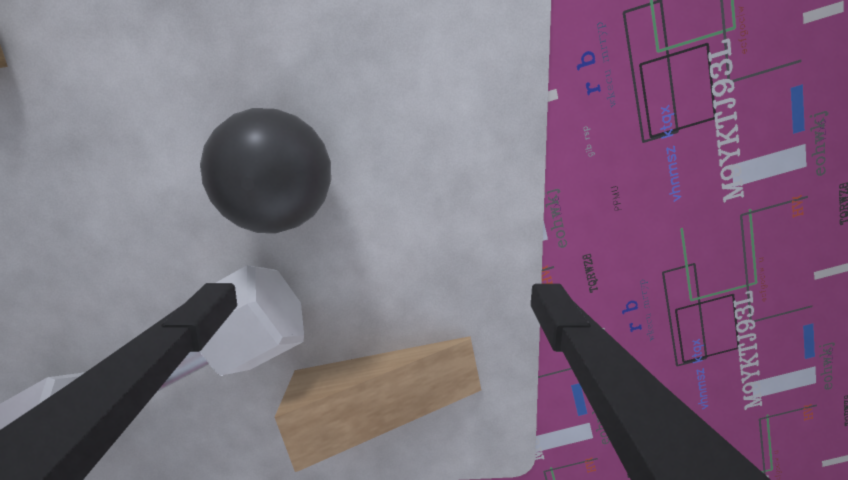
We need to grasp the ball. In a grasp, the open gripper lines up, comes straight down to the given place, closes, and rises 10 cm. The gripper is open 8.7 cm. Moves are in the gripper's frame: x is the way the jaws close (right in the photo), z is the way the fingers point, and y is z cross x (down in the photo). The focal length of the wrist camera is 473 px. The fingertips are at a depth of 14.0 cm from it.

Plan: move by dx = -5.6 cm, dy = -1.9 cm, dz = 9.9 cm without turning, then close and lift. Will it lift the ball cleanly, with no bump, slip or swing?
Yes

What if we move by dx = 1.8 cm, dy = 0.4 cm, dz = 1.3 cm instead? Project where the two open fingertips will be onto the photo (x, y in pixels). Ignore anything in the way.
[308, 291] and [576, 292]

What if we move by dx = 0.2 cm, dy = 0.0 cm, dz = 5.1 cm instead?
[287, 241] and [506, 241]

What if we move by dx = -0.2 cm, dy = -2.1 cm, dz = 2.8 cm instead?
[253, 204] and [511, 205]

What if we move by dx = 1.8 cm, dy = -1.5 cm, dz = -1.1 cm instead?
[284, 261] and [612, 262]

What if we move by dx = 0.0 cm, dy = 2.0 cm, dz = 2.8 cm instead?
[271, 312] and [509, 313]

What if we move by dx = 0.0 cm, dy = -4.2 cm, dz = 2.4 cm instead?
[248, 140] and [524, 142]

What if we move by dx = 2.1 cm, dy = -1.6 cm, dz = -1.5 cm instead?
[290, 263] and [628, 264]
